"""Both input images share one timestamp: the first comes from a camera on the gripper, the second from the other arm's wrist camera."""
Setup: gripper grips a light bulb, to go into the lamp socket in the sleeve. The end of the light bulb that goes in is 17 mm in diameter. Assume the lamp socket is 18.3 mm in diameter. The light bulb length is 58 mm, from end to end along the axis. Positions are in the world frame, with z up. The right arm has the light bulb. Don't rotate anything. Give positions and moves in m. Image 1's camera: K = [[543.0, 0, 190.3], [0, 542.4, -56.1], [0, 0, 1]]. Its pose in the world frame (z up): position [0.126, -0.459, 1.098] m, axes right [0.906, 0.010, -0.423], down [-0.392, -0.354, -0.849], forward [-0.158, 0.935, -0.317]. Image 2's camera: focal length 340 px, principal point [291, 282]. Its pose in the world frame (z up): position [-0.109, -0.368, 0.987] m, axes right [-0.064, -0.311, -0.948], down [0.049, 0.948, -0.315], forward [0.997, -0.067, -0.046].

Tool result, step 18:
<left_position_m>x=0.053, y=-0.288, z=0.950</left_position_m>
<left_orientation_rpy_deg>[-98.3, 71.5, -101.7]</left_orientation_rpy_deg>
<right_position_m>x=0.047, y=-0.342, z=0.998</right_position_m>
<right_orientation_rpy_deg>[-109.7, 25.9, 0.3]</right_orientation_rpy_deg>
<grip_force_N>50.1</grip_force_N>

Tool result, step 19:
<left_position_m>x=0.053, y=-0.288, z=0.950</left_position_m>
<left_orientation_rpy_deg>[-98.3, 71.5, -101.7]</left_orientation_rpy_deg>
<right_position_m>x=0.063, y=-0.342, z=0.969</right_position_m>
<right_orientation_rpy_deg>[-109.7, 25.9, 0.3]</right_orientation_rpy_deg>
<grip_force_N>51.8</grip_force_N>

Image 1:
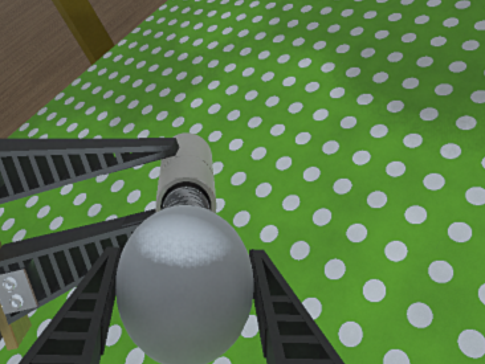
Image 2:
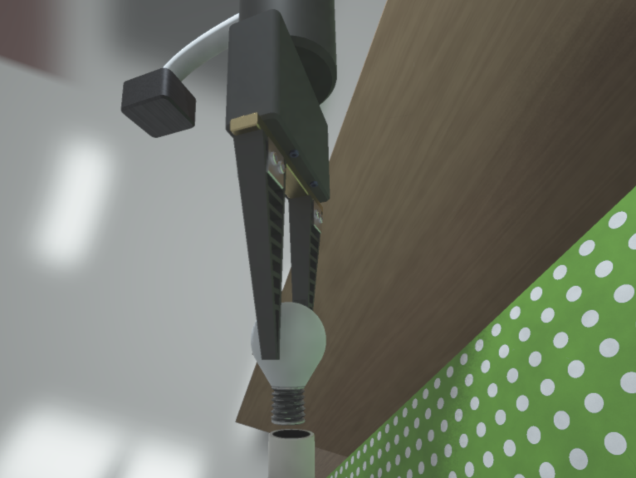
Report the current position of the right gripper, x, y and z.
x=0.063, y=-0.342, z=0.969
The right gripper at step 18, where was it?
x=0.047, y=-0.342, z=0.998
